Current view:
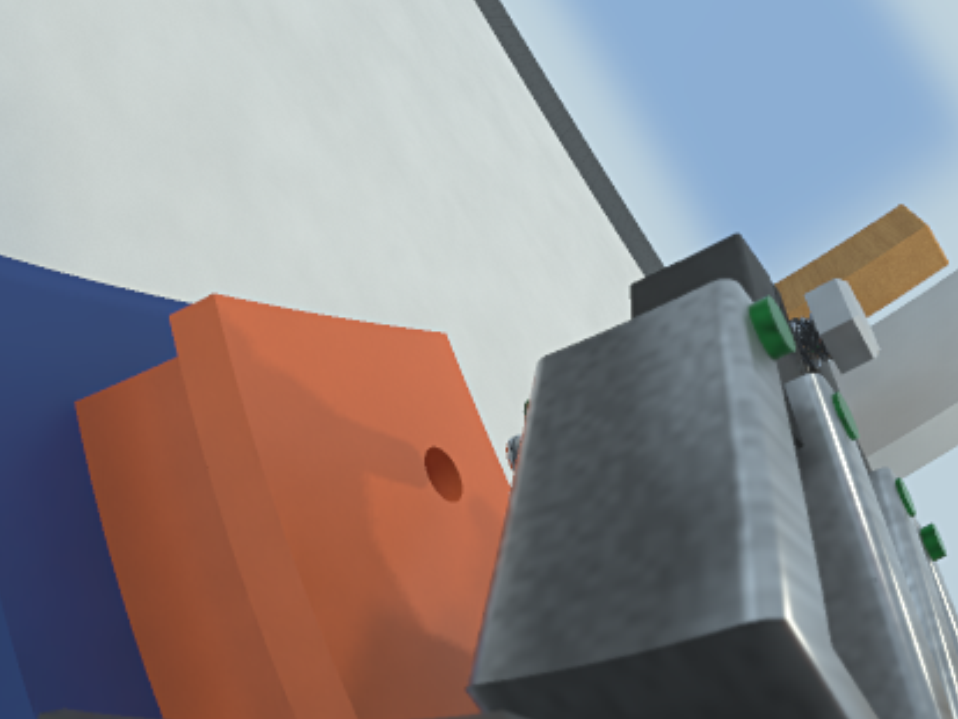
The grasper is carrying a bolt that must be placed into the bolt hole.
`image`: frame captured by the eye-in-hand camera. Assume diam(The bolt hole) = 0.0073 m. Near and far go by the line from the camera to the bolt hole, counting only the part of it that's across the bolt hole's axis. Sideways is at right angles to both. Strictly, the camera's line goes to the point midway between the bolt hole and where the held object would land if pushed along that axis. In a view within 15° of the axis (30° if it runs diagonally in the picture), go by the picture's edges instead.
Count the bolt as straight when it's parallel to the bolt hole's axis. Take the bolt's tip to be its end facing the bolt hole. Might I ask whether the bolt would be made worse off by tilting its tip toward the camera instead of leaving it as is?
No
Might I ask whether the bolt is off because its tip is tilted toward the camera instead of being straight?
No
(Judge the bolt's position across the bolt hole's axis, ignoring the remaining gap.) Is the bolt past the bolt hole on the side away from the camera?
Yes
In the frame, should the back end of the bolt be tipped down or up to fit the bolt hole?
up
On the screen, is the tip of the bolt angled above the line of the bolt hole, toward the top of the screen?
Yes
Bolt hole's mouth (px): (443, 474)
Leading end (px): (519, 459)
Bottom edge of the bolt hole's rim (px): (456, 501)
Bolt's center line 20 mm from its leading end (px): (678, 401)
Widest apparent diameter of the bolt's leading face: 48 px
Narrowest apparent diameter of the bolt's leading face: 23 px
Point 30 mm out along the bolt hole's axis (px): (675, 369)
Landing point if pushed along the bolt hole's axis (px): (457, 484)
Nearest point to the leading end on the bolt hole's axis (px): (506, 449)
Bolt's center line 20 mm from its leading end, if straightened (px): (675, 387)
